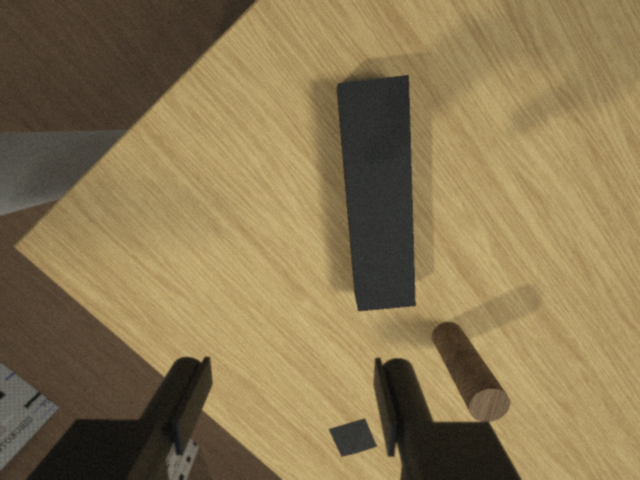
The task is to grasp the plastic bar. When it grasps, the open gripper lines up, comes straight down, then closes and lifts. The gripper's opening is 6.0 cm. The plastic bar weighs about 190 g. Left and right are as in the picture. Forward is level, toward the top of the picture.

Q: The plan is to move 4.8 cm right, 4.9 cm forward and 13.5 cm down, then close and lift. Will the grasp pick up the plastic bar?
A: Yes

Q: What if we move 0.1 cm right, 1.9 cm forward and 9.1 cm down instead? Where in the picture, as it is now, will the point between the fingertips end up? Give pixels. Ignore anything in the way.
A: (305, 244)

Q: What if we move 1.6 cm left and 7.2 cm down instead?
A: (273, 286)

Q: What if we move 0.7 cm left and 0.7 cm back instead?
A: (274, 385)

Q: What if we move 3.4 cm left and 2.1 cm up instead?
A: (181, 412)
